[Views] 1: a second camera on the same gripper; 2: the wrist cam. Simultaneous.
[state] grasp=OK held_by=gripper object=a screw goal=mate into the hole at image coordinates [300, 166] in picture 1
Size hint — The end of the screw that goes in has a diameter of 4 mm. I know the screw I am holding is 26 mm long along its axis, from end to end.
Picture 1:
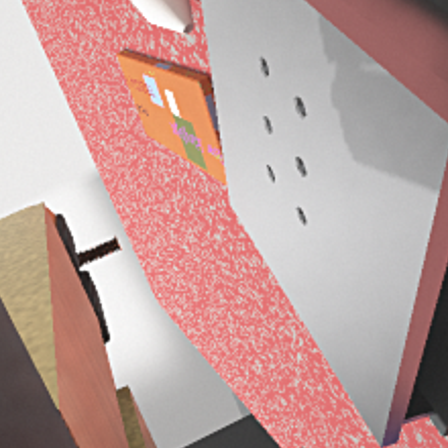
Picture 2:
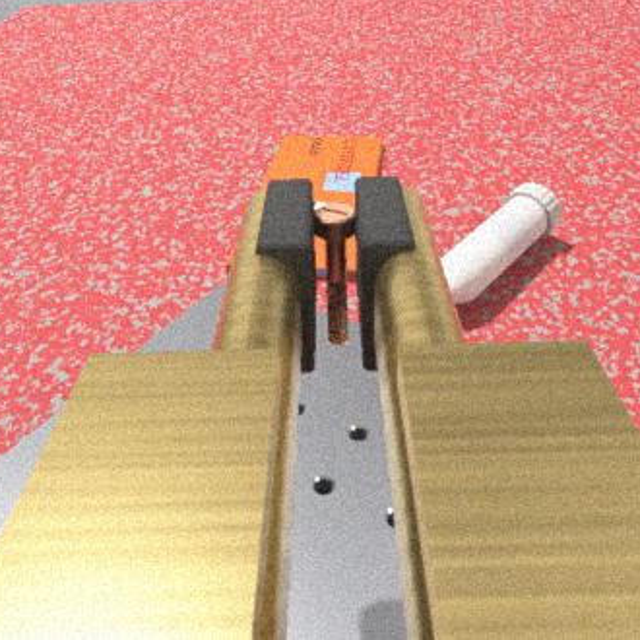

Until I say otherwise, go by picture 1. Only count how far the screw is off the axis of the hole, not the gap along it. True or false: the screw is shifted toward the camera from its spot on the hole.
True
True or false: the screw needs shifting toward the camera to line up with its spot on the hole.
False
